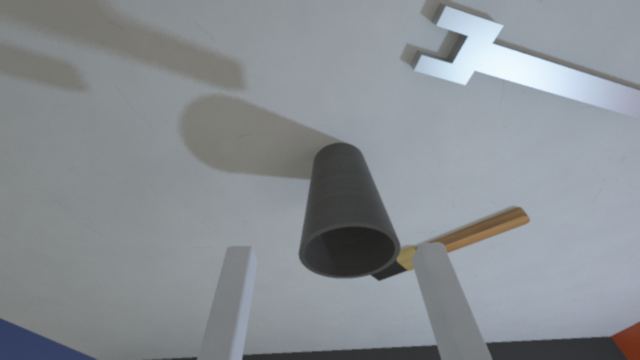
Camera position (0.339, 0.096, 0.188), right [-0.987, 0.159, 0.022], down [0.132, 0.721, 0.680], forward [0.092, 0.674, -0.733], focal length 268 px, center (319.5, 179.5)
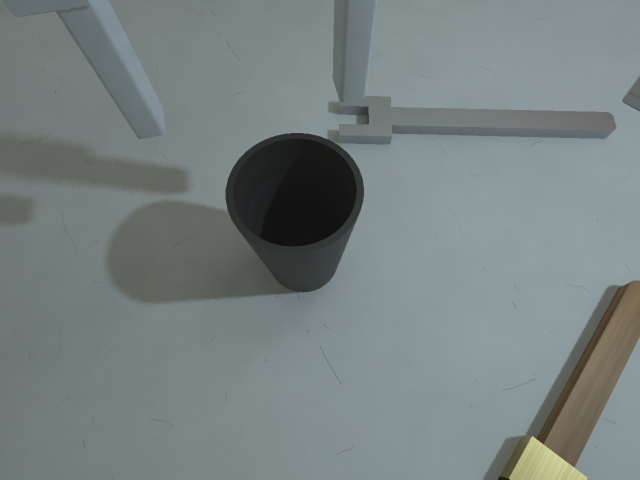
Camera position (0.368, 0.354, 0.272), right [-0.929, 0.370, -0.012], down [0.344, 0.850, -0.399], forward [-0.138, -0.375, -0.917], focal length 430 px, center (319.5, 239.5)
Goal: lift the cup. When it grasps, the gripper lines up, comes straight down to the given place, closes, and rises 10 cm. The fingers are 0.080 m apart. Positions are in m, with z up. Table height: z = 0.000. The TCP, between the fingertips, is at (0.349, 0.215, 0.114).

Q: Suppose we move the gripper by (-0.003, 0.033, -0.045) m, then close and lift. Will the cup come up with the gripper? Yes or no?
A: Yes

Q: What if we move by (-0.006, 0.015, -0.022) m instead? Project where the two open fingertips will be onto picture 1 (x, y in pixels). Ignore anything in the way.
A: (279, 233) and (411, 231)
